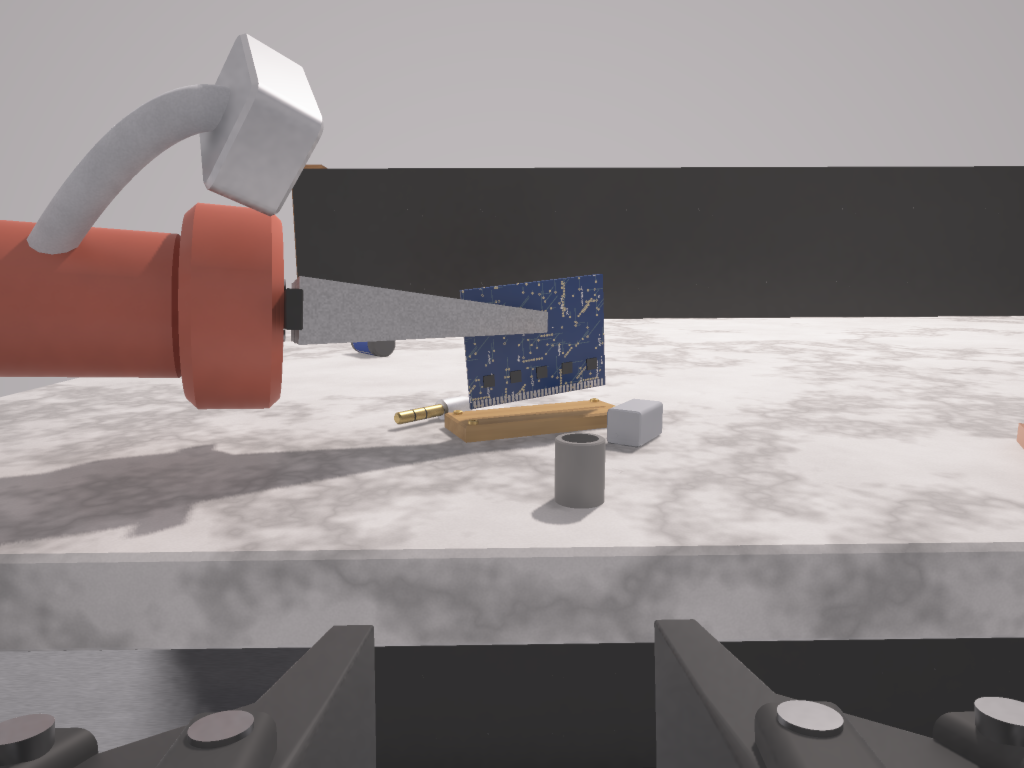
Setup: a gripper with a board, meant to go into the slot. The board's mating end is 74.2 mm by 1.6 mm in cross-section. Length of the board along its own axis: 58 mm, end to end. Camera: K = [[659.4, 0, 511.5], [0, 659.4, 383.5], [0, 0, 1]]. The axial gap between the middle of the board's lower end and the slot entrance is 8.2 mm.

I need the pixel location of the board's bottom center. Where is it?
(540, 396)
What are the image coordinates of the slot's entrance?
(540, 412)
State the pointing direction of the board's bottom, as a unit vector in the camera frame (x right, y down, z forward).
[0.06, 0.96, 0.28]
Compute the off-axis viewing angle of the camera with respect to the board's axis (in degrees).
72
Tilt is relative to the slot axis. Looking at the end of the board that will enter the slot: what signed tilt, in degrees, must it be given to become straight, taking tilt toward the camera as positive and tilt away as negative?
7°
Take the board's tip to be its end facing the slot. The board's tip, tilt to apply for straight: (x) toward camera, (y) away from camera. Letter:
x
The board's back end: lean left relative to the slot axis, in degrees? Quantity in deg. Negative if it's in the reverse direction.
3
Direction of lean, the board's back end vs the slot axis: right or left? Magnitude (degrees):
3° left
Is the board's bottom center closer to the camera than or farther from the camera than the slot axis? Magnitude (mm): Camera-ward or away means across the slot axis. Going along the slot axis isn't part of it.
Can't tell exactly from this view: probably between 7.0 mm closer and 3.0 mm farther. I'd look again from closer, or from another side.
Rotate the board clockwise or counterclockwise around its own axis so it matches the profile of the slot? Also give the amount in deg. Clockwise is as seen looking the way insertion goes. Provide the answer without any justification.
1° counterclockwise
